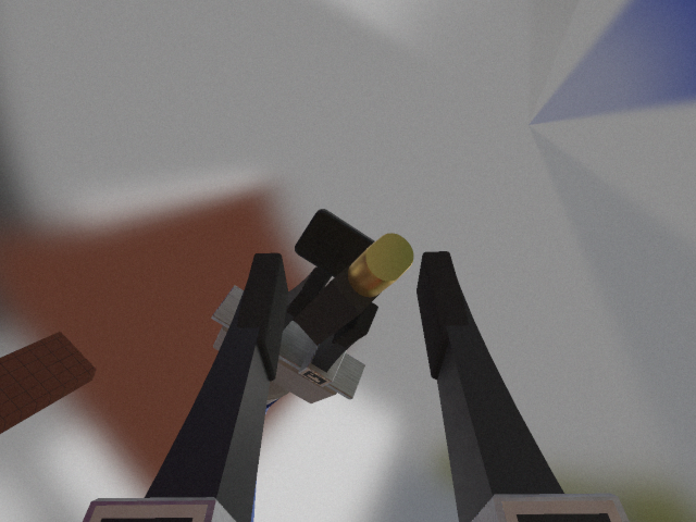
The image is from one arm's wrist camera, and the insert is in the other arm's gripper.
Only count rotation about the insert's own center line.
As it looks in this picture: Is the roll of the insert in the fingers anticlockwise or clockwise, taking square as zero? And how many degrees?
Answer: 18 deg clockwise

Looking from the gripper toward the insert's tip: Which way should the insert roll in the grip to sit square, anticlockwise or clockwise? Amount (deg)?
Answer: 18 deg clockwise

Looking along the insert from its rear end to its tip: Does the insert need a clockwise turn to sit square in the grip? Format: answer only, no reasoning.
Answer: Yes

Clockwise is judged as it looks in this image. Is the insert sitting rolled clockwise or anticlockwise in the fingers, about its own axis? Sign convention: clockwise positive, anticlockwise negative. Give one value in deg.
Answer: 18

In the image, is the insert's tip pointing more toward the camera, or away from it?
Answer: Toward
